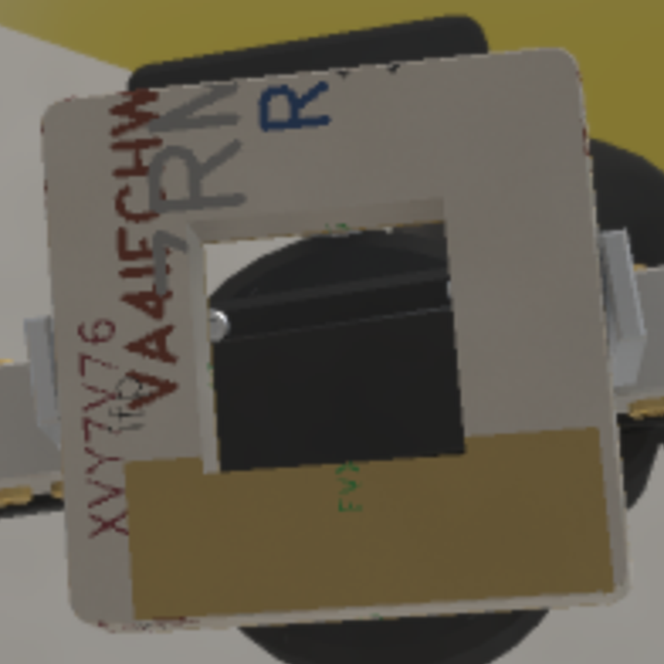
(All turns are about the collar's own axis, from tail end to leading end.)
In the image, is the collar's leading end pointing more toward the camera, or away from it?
toward
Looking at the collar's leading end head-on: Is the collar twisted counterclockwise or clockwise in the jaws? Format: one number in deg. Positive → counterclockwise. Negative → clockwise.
-4
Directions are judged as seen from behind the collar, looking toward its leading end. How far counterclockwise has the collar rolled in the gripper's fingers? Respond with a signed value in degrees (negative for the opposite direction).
4
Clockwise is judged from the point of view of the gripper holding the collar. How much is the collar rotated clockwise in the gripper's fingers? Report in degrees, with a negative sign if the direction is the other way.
-4
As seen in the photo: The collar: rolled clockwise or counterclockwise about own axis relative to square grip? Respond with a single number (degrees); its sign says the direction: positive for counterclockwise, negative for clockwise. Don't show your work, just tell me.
-4
